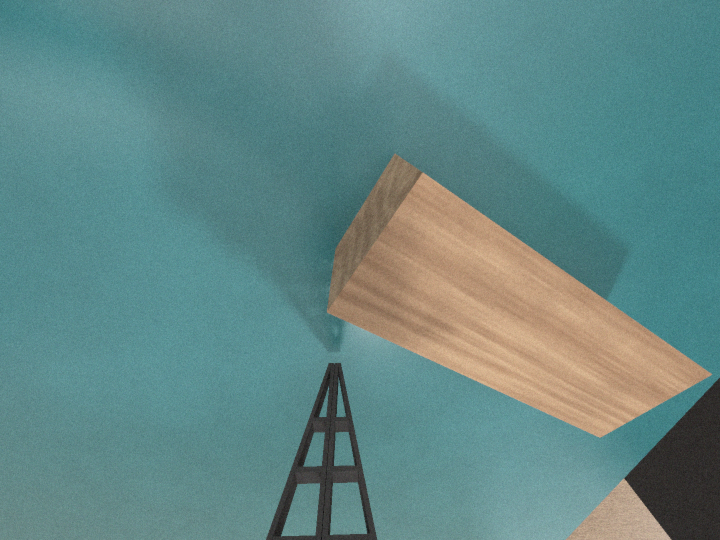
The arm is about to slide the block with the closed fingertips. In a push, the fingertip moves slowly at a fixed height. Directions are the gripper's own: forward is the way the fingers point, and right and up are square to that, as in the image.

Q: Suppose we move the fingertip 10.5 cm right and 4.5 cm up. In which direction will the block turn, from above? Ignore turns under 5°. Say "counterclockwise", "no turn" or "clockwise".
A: counterclockwise

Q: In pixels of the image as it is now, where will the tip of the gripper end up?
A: [559, 297]

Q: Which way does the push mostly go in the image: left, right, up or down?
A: right

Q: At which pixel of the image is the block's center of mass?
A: [504, 305]

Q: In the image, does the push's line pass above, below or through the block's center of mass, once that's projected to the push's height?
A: Below it
